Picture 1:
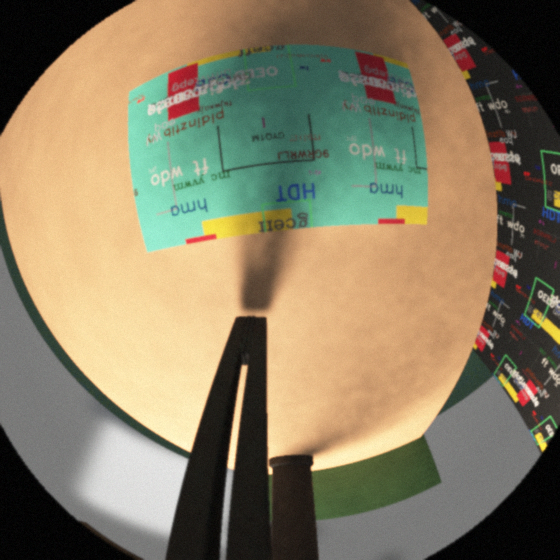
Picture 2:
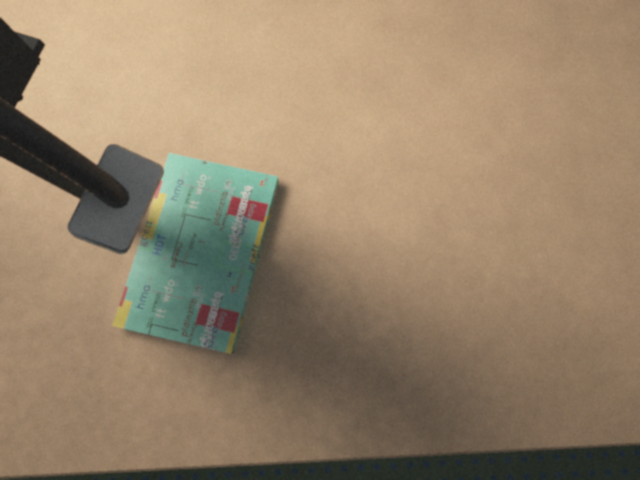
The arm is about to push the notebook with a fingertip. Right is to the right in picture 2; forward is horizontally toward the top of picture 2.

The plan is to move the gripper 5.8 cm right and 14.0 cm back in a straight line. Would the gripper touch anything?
Yes
